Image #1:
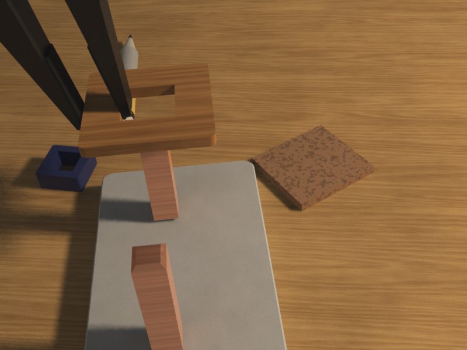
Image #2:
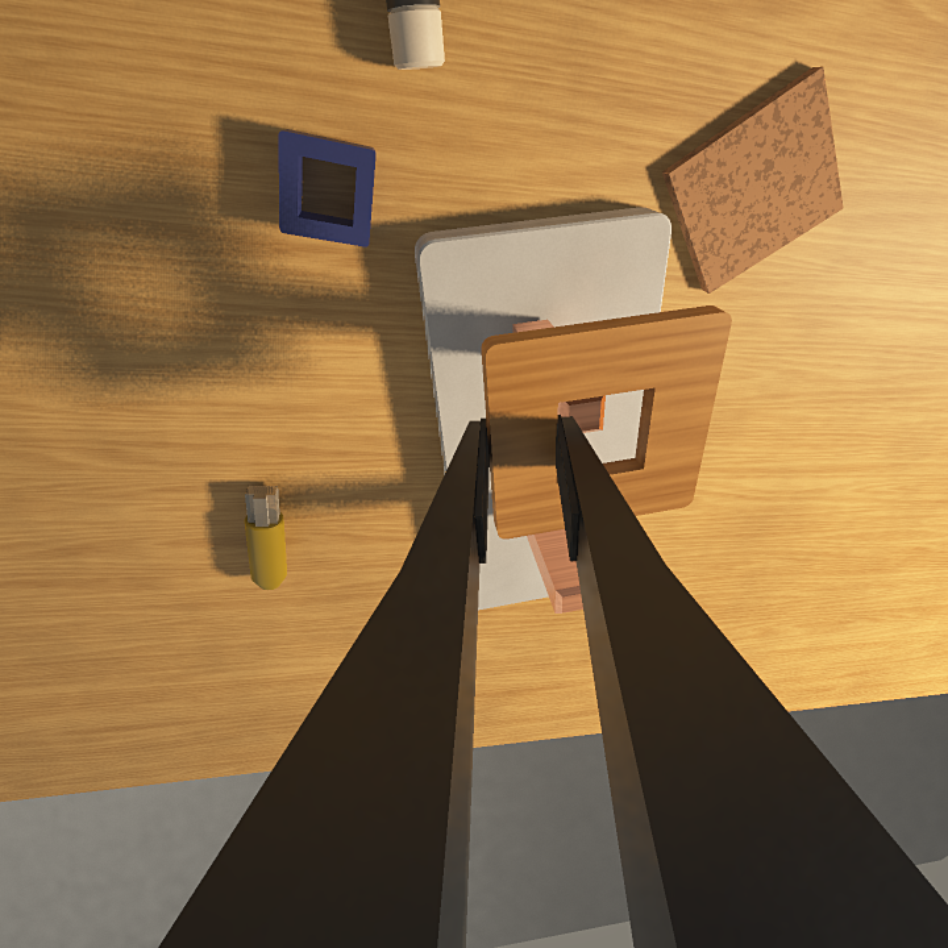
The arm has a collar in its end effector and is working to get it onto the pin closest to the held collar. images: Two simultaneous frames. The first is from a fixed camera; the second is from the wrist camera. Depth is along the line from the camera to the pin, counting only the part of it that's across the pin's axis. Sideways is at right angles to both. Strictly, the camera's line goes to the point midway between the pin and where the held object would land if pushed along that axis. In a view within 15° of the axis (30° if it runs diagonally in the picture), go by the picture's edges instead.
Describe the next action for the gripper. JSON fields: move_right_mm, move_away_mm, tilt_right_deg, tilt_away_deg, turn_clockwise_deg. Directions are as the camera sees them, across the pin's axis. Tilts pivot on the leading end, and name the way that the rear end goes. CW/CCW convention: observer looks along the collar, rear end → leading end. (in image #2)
{"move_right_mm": -0.9, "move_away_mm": 0.4, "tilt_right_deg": 0, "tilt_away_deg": 0, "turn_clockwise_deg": 0}
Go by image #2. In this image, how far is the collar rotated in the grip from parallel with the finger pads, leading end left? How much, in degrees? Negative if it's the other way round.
+12.3
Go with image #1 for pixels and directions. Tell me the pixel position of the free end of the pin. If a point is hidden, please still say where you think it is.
[150, 124]
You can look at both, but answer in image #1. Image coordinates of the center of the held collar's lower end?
[149, 112]
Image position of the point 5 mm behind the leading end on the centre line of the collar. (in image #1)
[148, 102]
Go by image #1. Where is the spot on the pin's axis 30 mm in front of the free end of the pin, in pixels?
[140, 68]
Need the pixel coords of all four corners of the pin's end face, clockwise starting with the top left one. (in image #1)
[141, 119], [160, 118], [160, 129], [140, 131]
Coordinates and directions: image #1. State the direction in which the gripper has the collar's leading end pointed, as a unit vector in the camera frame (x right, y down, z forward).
[0.04, 0.73, 0.68]
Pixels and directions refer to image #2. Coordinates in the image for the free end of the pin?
[584, 417]
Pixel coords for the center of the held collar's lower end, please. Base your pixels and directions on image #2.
[595, 427]
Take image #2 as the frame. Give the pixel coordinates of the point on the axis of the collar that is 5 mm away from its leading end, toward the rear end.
[602, 437]
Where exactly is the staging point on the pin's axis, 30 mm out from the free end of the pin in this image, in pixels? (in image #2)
[630, 483]
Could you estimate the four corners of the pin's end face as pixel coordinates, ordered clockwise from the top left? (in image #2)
[569, 405], [601, 400], [599, 428], [568, 433]
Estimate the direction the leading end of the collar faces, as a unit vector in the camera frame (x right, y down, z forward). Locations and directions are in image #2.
[-0.17, -0.56, 0.81]
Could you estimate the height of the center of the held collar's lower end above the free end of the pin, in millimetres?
7 mm
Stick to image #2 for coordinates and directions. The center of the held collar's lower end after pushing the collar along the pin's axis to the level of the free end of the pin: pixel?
[586, 414]
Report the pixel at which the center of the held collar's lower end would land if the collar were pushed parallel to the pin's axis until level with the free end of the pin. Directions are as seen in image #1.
[151, 123]
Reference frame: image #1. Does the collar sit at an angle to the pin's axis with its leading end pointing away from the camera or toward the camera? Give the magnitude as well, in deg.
toward, 0.3°
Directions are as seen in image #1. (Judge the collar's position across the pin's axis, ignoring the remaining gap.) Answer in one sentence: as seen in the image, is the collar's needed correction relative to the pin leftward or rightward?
Its needed correction is leftward.
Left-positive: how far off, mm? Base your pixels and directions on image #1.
-1 mm
